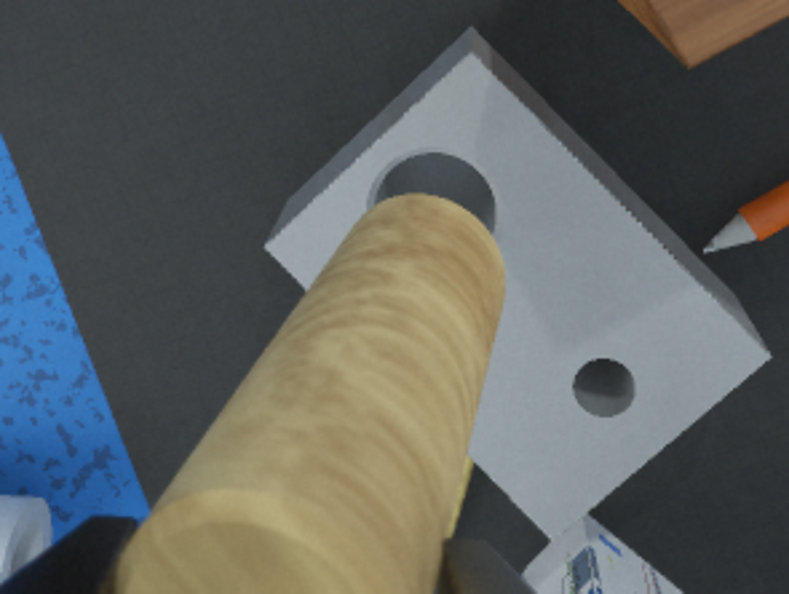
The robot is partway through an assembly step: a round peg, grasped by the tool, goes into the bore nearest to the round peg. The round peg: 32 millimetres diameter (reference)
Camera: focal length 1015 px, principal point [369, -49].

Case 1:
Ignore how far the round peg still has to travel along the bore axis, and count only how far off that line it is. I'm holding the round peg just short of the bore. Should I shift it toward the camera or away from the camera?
I should shift it away from the camera.
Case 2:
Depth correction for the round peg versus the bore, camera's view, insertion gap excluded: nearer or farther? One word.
farther
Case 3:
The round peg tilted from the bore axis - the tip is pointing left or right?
right
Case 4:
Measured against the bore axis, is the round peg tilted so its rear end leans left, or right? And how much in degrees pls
left, 8°
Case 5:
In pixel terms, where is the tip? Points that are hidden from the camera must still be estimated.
[423, 272]
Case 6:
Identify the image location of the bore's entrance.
[434, 215]
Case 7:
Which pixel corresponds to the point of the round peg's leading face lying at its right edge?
[496, 285]
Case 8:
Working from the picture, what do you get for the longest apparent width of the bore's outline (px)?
124 px
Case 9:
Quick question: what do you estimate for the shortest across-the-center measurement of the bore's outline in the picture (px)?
118 px
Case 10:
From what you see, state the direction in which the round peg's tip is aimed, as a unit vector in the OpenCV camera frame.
[0.23, -0.08, 0.97]
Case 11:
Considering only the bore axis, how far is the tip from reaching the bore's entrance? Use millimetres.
69 mm
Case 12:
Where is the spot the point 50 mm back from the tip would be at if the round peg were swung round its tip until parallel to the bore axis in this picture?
[408, 414]
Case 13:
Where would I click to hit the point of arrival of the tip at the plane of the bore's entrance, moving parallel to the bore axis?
[435, 163]
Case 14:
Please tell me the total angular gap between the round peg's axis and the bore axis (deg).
8°
